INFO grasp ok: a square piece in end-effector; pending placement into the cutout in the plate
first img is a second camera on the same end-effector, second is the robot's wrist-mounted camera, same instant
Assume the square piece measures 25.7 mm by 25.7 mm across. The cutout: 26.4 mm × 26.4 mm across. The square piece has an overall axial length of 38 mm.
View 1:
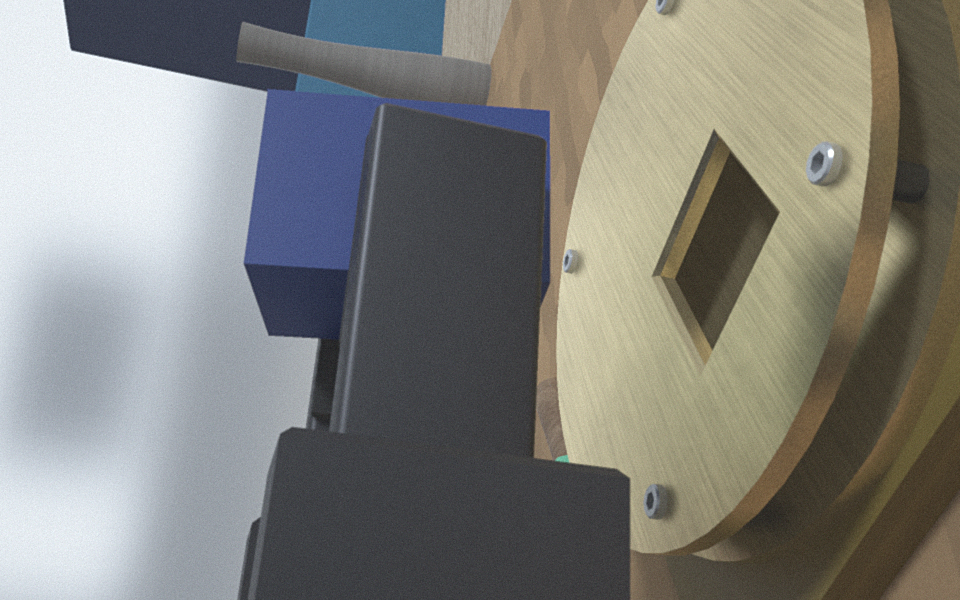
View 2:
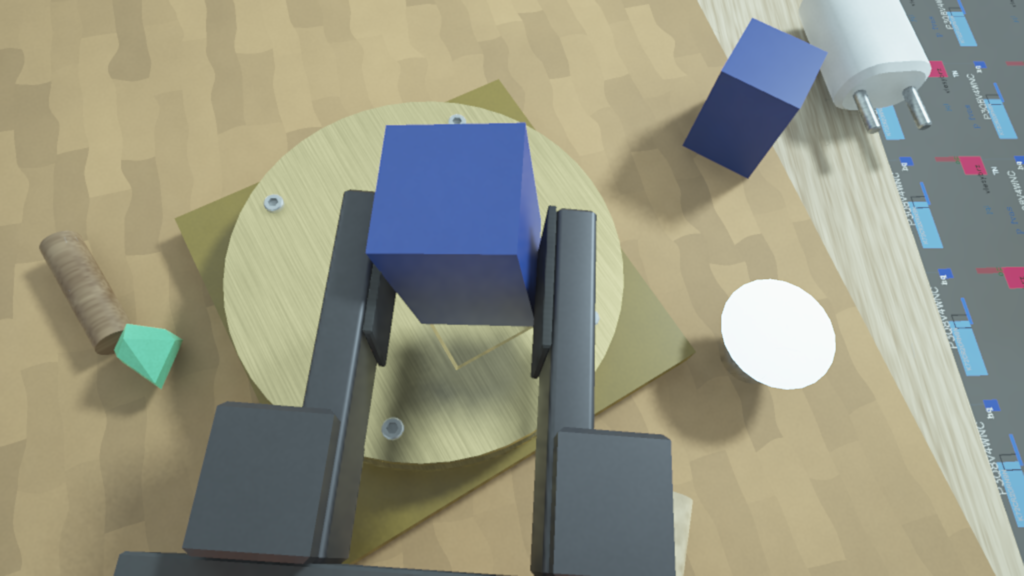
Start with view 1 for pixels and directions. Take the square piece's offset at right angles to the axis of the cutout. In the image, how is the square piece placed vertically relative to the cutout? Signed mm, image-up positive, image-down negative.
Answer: -3.0 mm

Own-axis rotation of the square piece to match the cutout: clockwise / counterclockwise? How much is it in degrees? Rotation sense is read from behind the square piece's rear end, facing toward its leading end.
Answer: counterclockwise, 34.6°

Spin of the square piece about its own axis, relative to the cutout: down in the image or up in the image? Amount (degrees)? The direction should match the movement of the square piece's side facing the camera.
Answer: down, 34.6°

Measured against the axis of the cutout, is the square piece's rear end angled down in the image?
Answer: yes

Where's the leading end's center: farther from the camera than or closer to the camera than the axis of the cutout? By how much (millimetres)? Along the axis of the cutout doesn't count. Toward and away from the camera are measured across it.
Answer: closer, 3.1 mm

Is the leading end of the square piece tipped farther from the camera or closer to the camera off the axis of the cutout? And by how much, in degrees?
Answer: closer, 8.0°

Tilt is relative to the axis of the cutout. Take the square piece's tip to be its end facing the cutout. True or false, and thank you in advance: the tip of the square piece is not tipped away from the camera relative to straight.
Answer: True
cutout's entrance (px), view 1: (707, 248)
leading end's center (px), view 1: (536, 236)
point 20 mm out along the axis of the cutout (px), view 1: (585, 225)
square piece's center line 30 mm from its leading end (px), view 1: (326, 222)
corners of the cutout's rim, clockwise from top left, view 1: (713, 136), (774, 214), (700, 367), (654, 274)
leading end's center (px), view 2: (482, 271)
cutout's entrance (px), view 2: (476, 300)
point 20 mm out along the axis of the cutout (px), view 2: (477, 270)
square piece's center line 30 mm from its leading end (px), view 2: (456, 208)
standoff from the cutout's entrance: 28.1 mm
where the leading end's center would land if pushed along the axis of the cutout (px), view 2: (479, 315)
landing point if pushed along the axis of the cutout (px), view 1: (712, 269)

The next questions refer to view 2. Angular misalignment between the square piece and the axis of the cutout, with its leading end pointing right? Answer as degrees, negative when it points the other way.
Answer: 10.4

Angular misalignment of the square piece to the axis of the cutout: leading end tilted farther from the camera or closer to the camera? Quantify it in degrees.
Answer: farther, 1.8°
